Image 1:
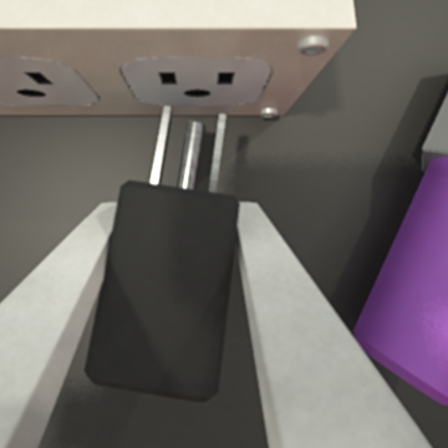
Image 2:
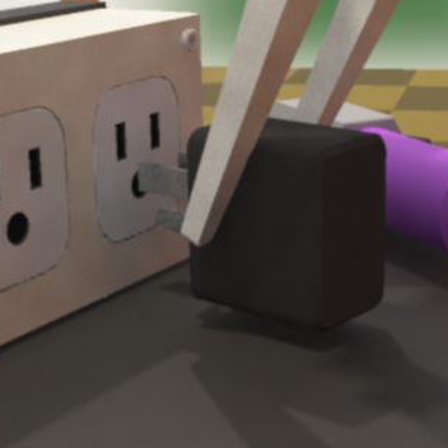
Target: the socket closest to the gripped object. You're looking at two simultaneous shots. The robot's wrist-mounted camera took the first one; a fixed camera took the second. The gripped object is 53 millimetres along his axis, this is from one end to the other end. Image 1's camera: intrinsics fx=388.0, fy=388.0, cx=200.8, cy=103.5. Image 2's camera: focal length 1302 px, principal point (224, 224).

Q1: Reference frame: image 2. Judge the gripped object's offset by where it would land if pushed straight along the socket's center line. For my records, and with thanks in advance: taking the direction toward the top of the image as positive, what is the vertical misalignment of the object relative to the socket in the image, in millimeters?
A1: -6.9 mm
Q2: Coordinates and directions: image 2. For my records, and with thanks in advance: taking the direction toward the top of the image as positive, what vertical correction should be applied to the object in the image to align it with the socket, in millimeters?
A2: +6.9 mm
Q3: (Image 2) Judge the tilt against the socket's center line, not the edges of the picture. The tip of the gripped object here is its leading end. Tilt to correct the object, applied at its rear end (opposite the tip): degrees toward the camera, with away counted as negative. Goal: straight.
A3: -8°
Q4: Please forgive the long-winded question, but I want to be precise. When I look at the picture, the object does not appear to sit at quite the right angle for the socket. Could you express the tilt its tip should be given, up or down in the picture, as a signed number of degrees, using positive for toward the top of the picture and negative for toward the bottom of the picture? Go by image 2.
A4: -3°
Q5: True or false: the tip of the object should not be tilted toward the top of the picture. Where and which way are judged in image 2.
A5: True
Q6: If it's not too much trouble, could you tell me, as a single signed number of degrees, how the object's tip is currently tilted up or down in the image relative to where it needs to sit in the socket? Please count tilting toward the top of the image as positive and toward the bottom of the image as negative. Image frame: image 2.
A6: +3°
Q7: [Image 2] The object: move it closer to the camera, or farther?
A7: Closer
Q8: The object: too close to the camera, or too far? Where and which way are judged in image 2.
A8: Too far
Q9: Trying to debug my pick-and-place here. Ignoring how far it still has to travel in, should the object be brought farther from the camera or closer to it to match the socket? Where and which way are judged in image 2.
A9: Closer
